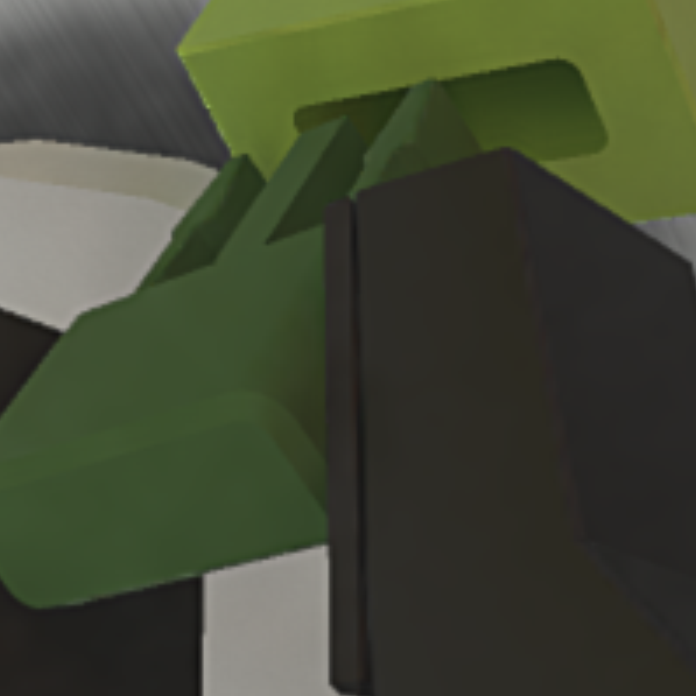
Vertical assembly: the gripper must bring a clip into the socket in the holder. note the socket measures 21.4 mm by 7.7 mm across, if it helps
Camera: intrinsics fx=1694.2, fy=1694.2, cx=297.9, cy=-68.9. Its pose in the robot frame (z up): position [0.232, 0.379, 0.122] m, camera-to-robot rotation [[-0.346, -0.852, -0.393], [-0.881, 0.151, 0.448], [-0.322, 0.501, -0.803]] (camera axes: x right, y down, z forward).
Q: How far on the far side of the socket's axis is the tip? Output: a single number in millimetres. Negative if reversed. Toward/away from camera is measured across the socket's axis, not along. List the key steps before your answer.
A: Tip at (352, 159), socket at (445, 129)
Gap along the axis ≈ 1.5 mm
Pushed straight in, it lands at (358, 146)
Its miss has a component of 52.5 px farther from the camera
Scale that way ≈ 11.14 px/mm
Offset = 52.5 / 11.14 = 4.7 mm
Final answer: 4.7
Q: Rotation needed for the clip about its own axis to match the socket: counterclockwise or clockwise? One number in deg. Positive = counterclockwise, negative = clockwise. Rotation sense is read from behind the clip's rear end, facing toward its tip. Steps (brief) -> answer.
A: Across its tip, its midline runs from (326, 120) to (377, 198)
Matched to the socket, that would run from (333, 118) to (370, 200)
So it's rolled about 11° counterclockwise
Final answer: -11
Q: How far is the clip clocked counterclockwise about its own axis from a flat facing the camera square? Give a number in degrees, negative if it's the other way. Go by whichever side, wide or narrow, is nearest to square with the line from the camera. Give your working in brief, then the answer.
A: Across its tip, its midline runs from (326, 120) to (377, 198)
Square to the camera, that would run from (310, 133) to (394, 186)
So it's rolled about 31° clockwise
Final answer: -31
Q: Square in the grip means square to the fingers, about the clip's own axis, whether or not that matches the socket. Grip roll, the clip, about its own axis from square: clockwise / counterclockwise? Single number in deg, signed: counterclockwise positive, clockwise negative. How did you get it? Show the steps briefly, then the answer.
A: Across its tip, its midline runs from (326, 120) to (377, 198)
Square in the fingers, that would run from (328, 119) to (375, 199)
So it's rolled about 3° counterclockwise
Final answer: 3
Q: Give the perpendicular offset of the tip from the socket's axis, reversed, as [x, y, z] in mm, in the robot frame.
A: [0.7, -6.7, 0.0]
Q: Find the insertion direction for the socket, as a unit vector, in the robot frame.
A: [0.00, 0.00, -1.00]
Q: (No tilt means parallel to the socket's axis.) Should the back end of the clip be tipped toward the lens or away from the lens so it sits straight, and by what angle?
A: Away from the lens, 3°
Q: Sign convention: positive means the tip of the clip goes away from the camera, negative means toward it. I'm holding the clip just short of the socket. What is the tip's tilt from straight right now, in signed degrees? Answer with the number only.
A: 3
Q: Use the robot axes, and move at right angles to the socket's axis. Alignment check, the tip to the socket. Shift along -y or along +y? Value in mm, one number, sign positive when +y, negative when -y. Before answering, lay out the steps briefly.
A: Move right ≈ 4.8 mm, along [-0.62, -0.78, 0.00]
Move farther from the camera ≈ -4.7 mm, along [-0.78, 0.62, 0.00]
y: 4.8 × -0.78 + -4.7 × 0.62 = -6.7 mm
Final answer: -6.7
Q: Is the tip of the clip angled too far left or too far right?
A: Too far right
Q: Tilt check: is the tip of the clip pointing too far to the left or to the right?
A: right
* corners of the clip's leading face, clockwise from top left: (225, 161), (435, 76), (488, 158), (276, 236)
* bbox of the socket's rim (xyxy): [286, 54, 615, 196]
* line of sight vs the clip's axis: 39°
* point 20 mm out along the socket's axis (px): (357, 336)
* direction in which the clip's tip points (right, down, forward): [0.36, -0.43, 0.83]
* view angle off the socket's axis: 40°
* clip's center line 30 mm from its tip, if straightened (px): (187, 498)
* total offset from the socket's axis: 6.8 mm
